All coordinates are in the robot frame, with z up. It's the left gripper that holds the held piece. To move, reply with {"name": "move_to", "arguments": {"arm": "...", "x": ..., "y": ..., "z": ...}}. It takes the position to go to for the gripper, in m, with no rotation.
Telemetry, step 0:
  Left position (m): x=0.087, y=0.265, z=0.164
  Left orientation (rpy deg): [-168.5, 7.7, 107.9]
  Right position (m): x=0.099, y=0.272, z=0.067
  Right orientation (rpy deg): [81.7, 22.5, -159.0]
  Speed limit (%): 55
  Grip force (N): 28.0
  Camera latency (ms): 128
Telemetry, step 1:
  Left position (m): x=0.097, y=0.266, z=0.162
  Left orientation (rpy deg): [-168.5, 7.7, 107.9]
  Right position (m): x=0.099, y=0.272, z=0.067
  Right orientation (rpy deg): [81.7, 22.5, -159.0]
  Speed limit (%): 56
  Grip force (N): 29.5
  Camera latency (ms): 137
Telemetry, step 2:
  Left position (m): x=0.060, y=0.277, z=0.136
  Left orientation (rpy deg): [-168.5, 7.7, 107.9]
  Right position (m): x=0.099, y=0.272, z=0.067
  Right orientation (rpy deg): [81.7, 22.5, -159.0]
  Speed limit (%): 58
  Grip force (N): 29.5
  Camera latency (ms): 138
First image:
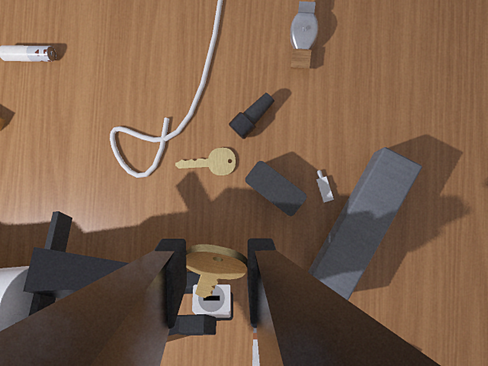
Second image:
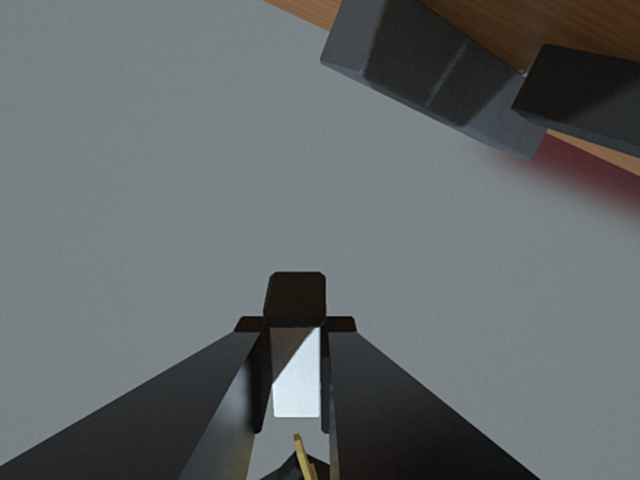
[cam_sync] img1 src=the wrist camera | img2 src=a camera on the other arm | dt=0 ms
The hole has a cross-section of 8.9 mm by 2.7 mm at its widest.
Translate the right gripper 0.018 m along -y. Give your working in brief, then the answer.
Now at x=0.099, y=0.272, z=0.067
Move by x=0.000, y=-0.018, z=0.000
x: 0.099 + 0.000 = 0.099
y: 0.272 - 0.018 = 0.254
z: 0.067 + 0.000 = 0.067
Final answer: {"name": "move_to", "arguments": {"arm": "right", "x": 0.099, "y": 0.254, "z": 0.067}}
